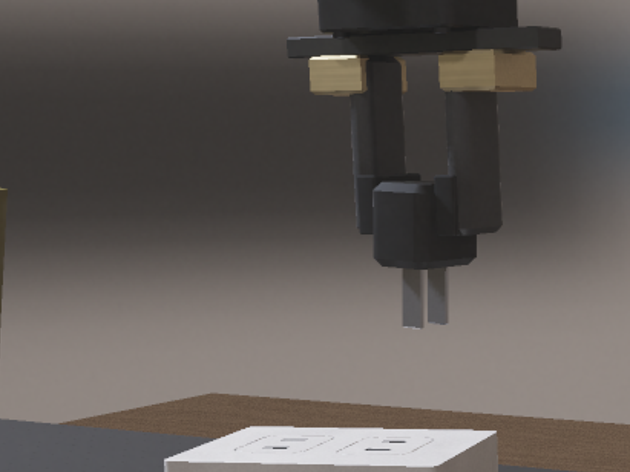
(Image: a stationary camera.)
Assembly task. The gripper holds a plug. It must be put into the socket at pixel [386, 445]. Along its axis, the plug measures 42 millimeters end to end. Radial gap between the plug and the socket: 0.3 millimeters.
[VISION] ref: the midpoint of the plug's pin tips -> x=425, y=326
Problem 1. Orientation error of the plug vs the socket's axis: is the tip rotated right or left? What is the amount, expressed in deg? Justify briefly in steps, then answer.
Tip at x=425, y=326
30 mm back along its center line: x=425, y=224
If it were straight, that would be at x=420, y=224
The difference has a component of 5.1 px right
At about 3.46 px/mm, that's 5.1 / 3.46 = 1.5 mm
Its rear end leans asin(1.5 / 30) = 3° that way, so its tip points left
Final answer: Left, 3 deg
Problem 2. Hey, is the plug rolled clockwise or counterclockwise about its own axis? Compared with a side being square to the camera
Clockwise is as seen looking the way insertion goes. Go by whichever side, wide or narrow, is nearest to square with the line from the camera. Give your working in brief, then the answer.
Across its tip, its midline runs from x=416, y=325 to x=434, y=327
Square to the camera, that would run from x=414, y=325 to x=436, y=326
So it's rolled about 35° clockwise
Final answer: Clockwise
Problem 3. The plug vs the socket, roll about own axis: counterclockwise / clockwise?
Clockwise
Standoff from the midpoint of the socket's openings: 33.0 mm
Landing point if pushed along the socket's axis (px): x=431, y=435
